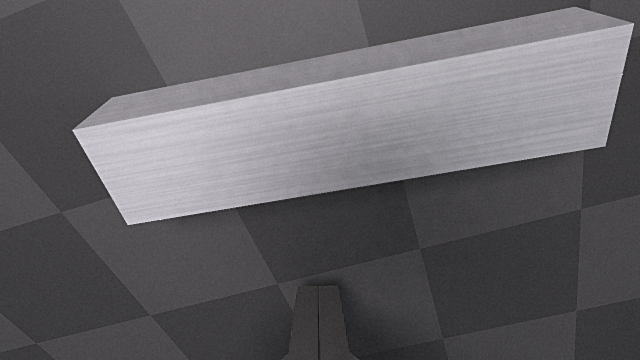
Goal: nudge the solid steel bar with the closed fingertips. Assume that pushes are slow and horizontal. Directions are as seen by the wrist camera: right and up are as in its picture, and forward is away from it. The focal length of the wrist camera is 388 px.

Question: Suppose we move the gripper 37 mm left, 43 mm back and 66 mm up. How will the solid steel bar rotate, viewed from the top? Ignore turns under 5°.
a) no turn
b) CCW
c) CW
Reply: c

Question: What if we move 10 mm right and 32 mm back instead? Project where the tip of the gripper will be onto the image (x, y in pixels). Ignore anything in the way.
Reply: (354, 344)

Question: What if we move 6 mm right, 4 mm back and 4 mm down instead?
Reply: (334, 321)
